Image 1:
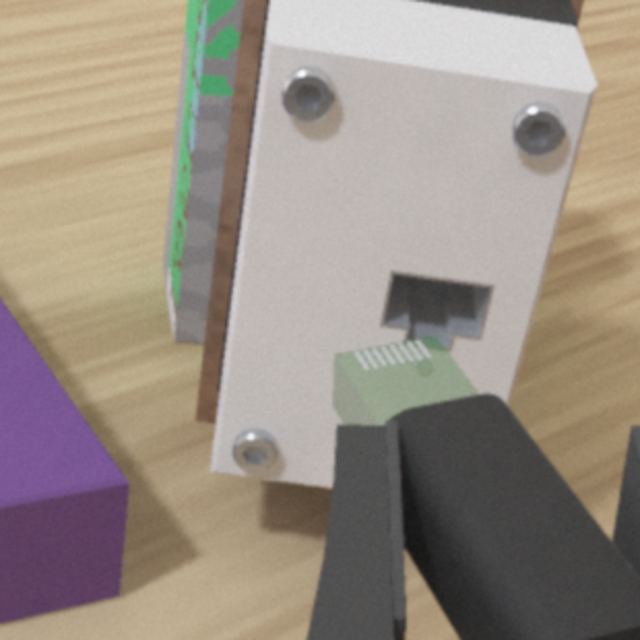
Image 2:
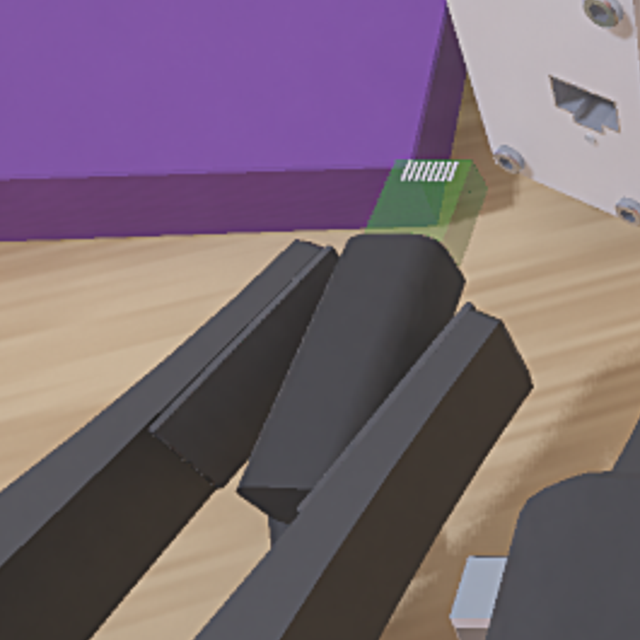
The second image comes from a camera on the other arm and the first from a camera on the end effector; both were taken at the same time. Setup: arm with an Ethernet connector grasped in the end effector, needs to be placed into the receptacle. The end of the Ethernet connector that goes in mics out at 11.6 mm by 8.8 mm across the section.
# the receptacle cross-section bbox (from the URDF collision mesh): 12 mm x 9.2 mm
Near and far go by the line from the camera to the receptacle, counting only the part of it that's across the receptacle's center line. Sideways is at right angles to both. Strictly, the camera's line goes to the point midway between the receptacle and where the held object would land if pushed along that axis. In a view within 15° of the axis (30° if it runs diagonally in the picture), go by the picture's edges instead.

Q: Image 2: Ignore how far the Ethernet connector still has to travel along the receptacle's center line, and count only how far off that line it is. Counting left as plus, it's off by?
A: 9.0 mm

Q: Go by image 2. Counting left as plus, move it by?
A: -9.0 mm

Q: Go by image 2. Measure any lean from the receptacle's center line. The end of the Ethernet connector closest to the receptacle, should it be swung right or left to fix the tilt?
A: It should be swung right.

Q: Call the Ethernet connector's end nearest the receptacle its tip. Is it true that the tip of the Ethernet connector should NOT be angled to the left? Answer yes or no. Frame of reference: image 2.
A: yes

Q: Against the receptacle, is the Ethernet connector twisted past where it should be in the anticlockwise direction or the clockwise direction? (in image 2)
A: anticlockwise

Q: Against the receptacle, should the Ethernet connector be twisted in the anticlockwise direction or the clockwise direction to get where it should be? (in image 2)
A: clockwise

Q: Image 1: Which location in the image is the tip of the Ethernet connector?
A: (383, 369)

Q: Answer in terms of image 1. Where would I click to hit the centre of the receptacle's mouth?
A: (436, 305)

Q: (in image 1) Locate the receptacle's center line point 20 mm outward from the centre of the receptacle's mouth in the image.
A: (445, 392)

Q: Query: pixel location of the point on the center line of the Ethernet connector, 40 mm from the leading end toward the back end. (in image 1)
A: (551, 616)

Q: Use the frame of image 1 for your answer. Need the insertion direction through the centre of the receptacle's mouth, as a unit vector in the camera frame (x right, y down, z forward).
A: [0.01, -0.60, 0.80]

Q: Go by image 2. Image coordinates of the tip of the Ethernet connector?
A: (443, 173)

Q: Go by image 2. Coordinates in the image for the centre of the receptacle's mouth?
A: (585, 104)

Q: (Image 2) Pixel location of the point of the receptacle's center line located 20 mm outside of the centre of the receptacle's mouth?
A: (510, 191)

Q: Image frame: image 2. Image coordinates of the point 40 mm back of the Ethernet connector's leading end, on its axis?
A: (340, 434)

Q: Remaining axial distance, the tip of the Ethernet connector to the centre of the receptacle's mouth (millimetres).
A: 24.1 mm

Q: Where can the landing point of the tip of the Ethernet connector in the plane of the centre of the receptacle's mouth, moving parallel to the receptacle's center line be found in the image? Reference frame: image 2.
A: (540, 69)

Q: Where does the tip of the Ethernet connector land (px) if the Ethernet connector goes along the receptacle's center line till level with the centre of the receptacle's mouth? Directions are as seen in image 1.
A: (379, 265)
